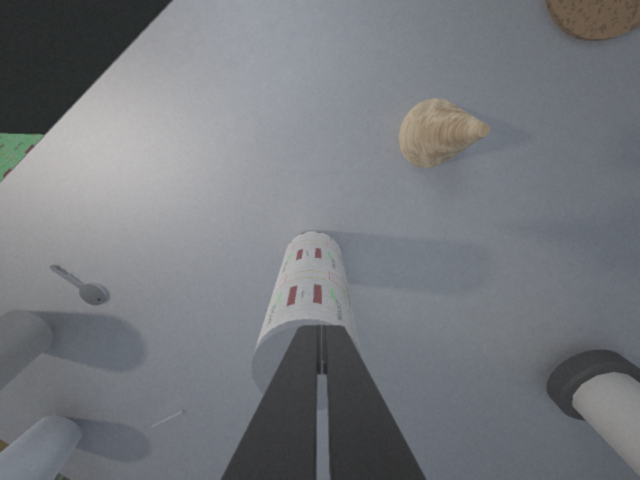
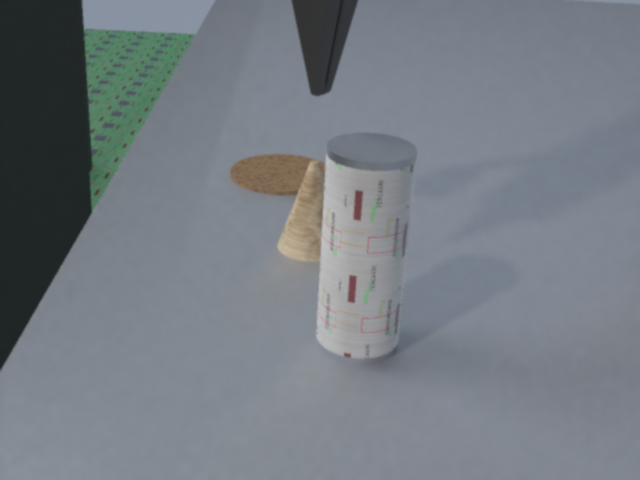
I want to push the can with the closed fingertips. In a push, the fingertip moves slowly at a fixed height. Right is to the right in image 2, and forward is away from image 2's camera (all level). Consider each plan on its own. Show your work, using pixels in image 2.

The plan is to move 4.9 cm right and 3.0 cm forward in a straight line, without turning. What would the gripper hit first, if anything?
Path of the gripper's tip: [320, 93] to [397, 84]
Height above the table: 15.6 cm to 15.6 cm
Nothing is in the way.
Answer: Nothing

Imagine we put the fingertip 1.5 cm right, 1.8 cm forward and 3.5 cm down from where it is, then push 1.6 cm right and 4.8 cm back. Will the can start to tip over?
Center of mass: [364, 249]
Path: [341, 140] to [370, 167]
The push is 12.1 cm up, and the edge of the base is 2.6 cm past the center of mass.
Tipping takes table friction over about 0.2, and most tables have more.
Answer: Yes
